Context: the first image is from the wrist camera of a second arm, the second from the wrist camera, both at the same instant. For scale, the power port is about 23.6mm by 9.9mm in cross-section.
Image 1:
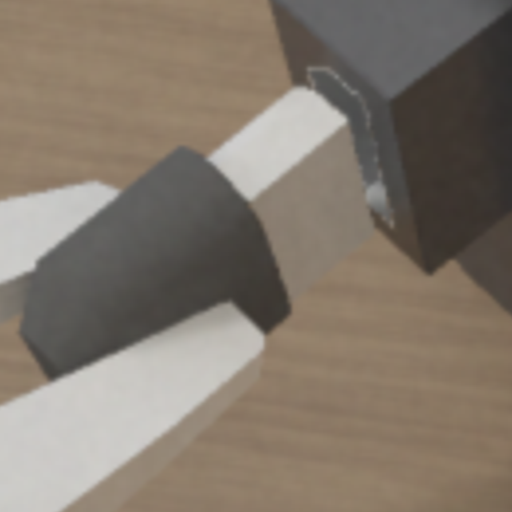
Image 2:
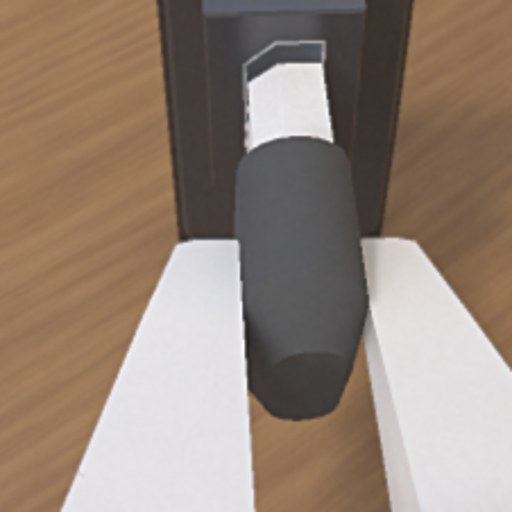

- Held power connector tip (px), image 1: (335, 153)
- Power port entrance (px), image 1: (349, 140)
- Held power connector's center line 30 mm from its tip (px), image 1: (131, 321)
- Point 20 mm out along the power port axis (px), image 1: (211, 246)
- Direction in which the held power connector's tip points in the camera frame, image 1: [0.70, -0.66, 0.26]
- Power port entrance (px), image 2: (283, 106)
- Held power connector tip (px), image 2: (280, 121)
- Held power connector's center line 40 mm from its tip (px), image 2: (305, 385)
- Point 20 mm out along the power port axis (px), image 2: (291, 223)
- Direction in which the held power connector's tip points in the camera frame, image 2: [-0.03, -0.69, 0.72]
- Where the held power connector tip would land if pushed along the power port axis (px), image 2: (279, 111)
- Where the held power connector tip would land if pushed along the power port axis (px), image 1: (348, 143)
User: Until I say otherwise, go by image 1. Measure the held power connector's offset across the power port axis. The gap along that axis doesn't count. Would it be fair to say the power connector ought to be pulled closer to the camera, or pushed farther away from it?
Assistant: pulled
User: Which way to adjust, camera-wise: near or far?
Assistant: Near.
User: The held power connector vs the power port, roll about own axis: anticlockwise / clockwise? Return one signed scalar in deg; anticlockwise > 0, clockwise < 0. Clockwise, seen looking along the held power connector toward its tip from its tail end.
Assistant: -2
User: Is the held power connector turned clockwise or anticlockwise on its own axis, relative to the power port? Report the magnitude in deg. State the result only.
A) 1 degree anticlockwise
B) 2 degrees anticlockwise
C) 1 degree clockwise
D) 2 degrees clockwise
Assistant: D
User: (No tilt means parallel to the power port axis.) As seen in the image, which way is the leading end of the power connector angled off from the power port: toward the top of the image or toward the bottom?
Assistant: top
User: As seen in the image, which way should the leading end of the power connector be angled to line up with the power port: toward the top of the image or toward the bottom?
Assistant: bottom
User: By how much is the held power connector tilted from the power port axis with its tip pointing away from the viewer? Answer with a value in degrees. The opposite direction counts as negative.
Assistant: 0
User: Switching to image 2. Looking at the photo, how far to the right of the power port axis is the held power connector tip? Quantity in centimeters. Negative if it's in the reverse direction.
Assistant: -0.1
